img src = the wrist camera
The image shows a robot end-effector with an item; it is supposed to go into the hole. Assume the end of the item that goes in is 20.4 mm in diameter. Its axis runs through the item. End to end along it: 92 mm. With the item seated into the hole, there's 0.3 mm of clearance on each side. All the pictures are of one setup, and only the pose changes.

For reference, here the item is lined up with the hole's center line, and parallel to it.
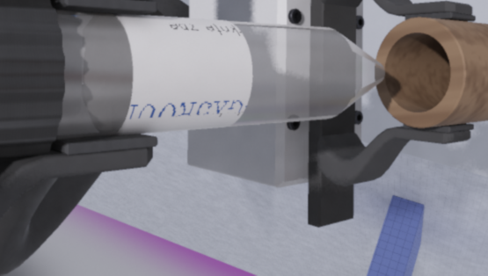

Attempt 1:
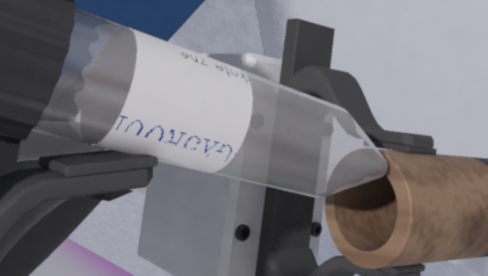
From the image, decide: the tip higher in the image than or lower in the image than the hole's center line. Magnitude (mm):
higher, 9.5 mm
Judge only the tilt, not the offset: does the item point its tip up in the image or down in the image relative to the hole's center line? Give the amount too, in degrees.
down, 9°
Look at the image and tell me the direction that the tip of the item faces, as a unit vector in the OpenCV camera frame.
[0.76, 0.30, 0.57]

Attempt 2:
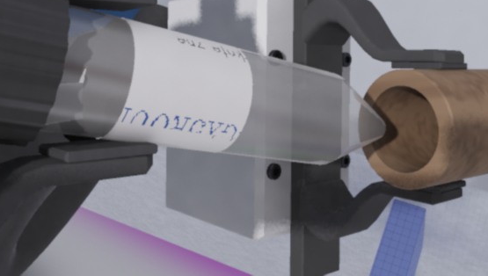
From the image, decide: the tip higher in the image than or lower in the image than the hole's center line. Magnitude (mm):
higher, 0.7 mm
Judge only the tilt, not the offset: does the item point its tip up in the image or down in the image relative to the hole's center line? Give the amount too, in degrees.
down, 11°
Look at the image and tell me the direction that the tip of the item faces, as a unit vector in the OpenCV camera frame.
[0.77, 0.19, 0.61]

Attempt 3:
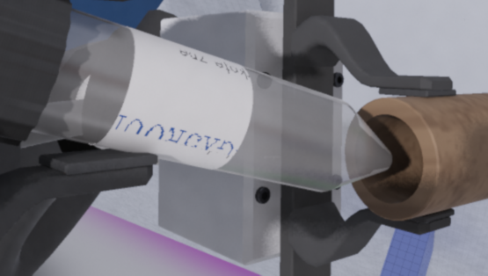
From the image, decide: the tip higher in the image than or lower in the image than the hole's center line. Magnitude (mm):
lower, 0.2 mm
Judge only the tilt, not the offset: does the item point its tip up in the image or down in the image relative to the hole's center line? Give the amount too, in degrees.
down, 16°
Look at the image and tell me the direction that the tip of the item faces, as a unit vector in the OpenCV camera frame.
[0.78, 0.28, 0.56]

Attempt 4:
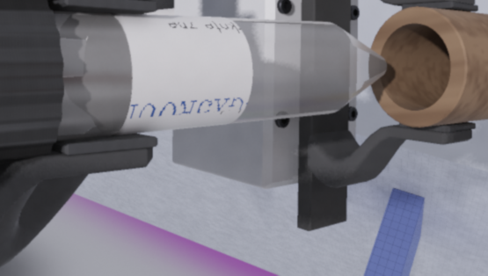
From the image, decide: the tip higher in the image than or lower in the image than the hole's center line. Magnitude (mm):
higher, 0.2 mm
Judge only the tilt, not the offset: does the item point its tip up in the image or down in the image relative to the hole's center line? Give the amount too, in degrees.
up, 1°
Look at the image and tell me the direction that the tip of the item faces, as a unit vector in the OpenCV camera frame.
[0.77, -0.02, 0.63]

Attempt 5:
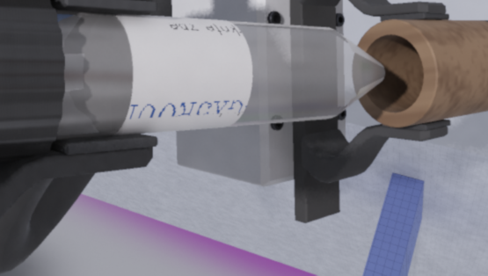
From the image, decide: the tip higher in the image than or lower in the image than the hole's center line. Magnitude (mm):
higher, 0.5 mm
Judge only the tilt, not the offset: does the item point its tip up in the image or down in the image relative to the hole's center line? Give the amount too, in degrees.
down, 3°
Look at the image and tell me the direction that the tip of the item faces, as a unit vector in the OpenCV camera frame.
[0.77, 0.00, 0.64]

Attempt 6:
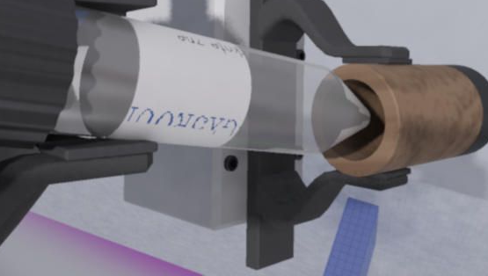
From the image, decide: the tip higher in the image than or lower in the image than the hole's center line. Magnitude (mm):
higher, 0.3 mm
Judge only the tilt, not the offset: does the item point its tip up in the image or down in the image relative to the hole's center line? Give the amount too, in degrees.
down, 9°
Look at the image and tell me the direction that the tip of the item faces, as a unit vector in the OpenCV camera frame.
[0.72, 0.16, 0.68]

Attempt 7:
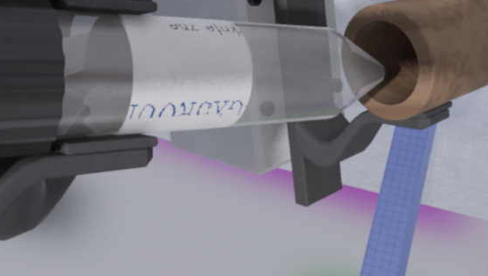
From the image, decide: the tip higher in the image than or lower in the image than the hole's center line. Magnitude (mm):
lower, 1.7 mm
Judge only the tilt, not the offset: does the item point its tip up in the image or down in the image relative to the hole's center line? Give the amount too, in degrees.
down, 11°
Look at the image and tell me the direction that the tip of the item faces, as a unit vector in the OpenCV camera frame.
[0.77, 0.00, 0.64]
